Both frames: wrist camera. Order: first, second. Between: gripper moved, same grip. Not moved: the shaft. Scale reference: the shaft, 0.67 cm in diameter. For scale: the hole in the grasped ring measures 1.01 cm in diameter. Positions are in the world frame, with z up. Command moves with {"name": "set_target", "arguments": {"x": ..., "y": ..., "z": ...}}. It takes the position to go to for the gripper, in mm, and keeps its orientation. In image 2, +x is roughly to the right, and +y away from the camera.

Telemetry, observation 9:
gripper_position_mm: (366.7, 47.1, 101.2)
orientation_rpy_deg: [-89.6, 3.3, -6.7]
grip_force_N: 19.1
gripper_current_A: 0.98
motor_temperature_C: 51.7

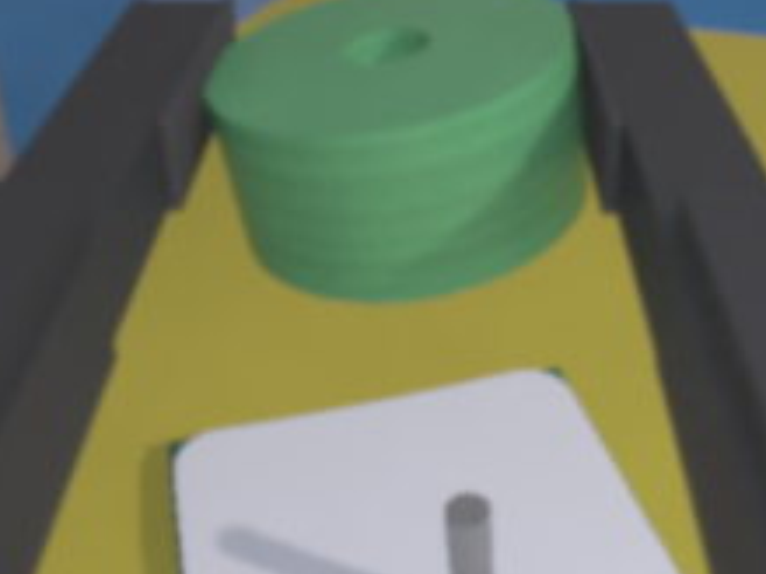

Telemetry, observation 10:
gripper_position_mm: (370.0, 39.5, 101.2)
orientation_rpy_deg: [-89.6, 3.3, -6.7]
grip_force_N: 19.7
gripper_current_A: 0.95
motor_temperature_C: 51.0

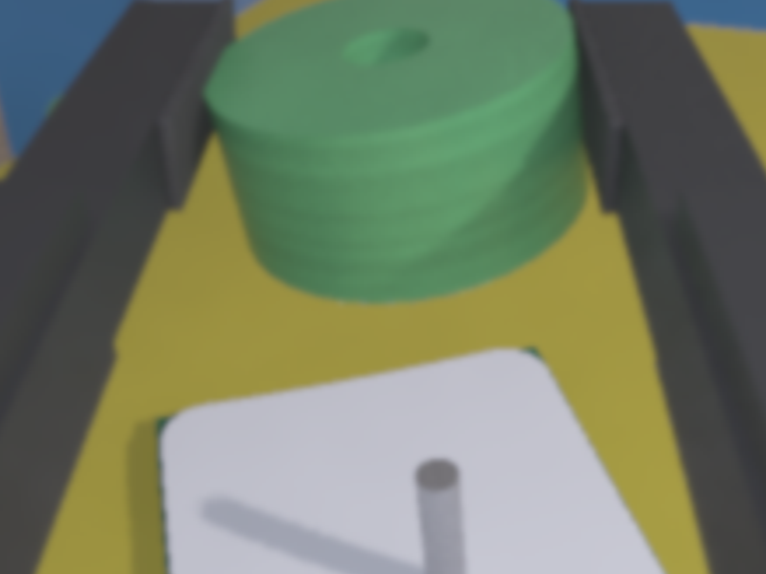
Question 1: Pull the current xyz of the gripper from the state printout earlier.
(370.0, 39.5, 101.2)
